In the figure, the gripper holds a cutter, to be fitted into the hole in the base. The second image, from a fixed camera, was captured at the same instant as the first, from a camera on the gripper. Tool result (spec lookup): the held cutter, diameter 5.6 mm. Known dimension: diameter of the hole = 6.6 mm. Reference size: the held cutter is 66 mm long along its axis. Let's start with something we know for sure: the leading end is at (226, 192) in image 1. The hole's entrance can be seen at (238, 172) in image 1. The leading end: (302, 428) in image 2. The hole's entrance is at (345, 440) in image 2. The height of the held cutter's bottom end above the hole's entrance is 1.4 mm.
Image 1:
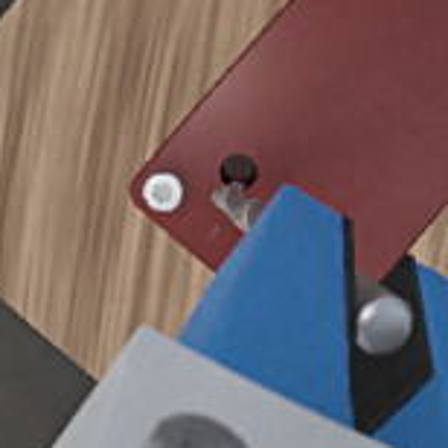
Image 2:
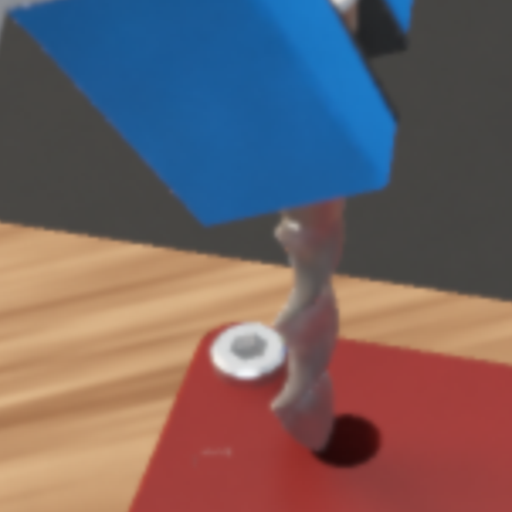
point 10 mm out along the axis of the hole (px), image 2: (342, 362)
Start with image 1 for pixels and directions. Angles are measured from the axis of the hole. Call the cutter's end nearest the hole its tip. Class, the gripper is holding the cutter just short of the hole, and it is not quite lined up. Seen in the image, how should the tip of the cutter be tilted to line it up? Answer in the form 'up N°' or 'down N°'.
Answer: down 2.9°
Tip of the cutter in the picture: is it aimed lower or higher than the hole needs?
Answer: higher
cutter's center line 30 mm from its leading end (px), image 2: (309, 244)
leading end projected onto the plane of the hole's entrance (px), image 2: (302, 439)
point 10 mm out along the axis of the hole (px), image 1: (238, 179)
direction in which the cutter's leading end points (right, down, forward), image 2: [-0.12, 0.61, 0.78]
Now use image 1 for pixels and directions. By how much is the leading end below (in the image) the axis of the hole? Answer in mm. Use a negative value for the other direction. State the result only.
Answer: +3.2
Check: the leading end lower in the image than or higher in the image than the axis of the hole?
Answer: lower
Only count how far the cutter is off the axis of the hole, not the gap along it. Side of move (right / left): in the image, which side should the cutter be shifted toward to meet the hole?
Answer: Right
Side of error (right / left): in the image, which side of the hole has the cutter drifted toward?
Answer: Left
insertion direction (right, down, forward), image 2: [-0.04, 0.78, 0.63]
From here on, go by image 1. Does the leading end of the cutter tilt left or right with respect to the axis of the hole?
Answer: left
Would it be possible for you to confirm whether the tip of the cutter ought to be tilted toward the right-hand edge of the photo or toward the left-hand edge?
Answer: It ought to be tilted toward the right-hand edge.
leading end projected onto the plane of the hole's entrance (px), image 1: (227, 191)
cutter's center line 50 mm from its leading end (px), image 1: (327, 278)
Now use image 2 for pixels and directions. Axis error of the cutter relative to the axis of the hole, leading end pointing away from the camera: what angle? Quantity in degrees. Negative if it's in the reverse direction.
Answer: +13.4
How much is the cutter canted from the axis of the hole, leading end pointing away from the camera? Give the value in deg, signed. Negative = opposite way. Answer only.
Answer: +13.4
